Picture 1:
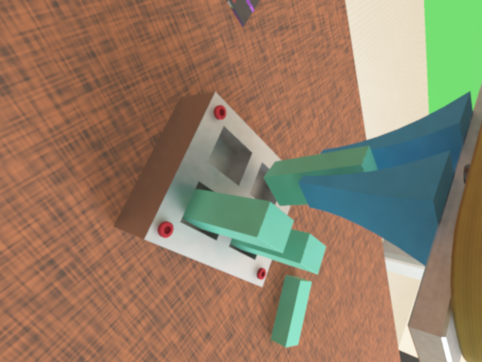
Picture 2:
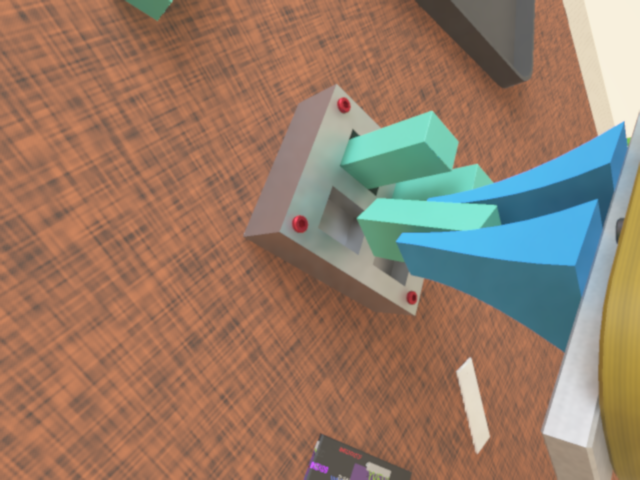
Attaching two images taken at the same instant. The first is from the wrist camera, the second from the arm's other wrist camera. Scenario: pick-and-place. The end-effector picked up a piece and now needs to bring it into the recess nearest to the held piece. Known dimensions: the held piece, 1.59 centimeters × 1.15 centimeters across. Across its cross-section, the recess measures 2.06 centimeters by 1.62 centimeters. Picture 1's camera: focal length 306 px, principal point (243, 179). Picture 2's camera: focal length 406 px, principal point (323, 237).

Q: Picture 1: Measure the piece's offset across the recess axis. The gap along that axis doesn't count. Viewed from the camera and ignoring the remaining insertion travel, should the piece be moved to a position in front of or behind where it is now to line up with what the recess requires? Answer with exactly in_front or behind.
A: behind
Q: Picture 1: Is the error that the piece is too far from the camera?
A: No
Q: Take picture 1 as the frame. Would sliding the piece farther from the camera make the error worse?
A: No
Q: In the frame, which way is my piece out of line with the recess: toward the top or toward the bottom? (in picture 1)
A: top
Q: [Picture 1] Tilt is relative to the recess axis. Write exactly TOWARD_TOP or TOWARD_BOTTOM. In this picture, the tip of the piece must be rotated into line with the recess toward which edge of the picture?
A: TOWARD_TOP
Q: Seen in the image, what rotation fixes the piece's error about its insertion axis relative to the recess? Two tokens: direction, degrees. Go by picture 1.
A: anticlockwise 25
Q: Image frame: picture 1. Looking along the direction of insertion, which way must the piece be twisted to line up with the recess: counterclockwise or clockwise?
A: counterclockwise
